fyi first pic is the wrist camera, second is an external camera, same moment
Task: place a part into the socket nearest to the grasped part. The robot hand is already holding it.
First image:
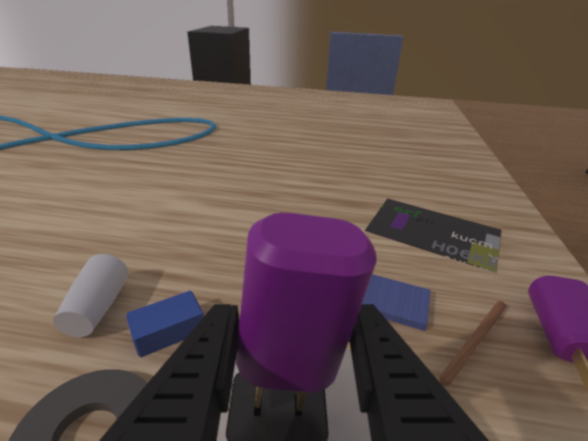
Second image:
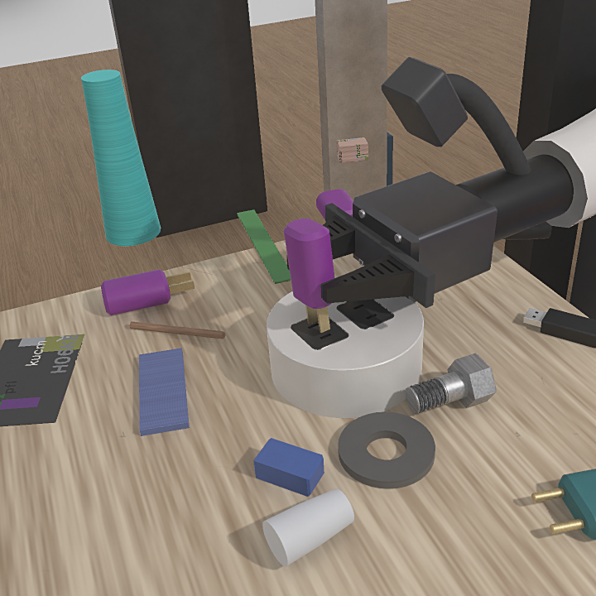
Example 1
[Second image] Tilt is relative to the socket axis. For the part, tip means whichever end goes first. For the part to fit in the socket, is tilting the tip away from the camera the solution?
Yes

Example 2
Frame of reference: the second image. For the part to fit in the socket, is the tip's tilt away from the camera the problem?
No

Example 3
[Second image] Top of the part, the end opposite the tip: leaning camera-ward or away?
Away

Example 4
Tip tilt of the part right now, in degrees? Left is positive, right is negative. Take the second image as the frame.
-4°

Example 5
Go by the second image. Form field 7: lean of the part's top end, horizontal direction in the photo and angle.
Left, 4°

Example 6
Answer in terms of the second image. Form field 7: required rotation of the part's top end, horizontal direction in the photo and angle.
Right, 4°
